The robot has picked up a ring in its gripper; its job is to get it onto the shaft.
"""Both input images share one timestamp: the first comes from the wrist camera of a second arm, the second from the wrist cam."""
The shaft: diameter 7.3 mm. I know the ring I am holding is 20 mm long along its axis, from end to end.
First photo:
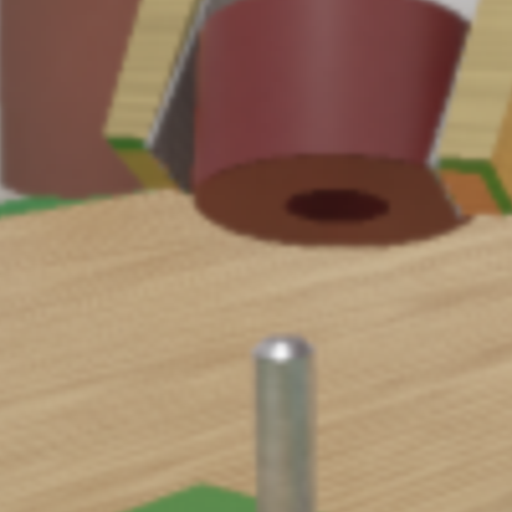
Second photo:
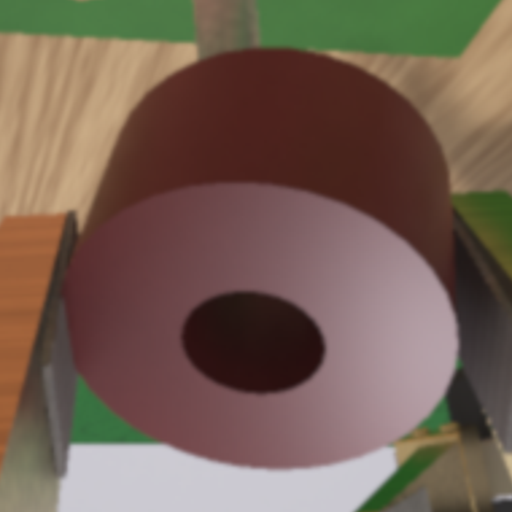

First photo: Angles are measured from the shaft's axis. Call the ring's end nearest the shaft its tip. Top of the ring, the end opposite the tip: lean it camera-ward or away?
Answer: Camera-ward
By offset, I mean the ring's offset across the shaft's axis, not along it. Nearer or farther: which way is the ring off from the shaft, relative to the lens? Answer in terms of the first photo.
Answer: Farther
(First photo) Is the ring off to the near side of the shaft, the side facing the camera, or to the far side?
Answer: far
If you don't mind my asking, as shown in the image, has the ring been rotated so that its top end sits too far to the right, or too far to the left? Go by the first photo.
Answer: Its top end sits 2° too far to the right.
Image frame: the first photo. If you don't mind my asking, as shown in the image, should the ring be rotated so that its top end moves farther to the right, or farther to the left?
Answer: Its top end should move 2° farther to the left.
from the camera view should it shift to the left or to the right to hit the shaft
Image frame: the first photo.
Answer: to the left
